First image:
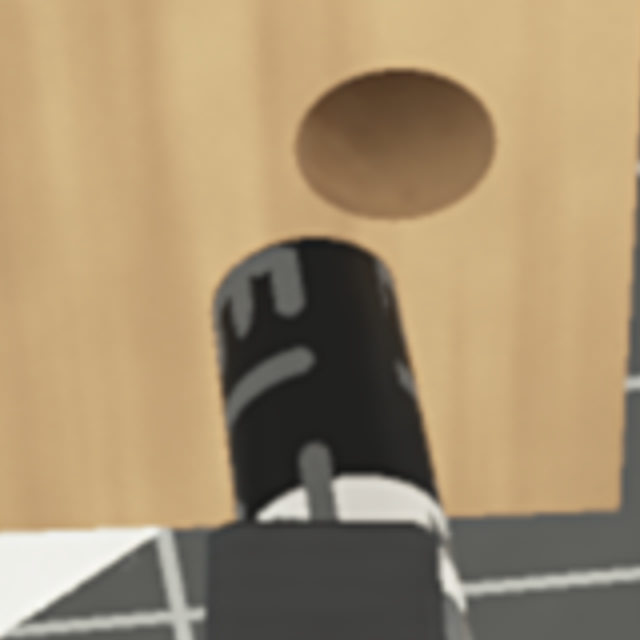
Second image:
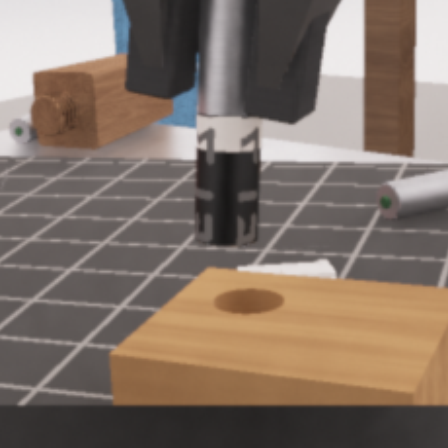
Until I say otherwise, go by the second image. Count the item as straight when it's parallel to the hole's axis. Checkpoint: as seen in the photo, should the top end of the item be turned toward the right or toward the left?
left

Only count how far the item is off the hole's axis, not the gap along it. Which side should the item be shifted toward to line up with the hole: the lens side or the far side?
the far side

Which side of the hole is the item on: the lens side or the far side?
the lens side

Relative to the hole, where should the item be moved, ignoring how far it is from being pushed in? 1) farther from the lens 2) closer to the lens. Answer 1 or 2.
1

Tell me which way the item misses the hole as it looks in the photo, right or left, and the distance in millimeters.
Left, 3.4 millimeters

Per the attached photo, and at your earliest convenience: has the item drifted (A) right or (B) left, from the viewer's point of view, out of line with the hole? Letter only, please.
B

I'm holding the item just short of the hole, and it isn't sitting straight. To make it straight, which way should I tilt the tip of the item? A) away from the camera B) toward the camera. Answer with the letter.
A
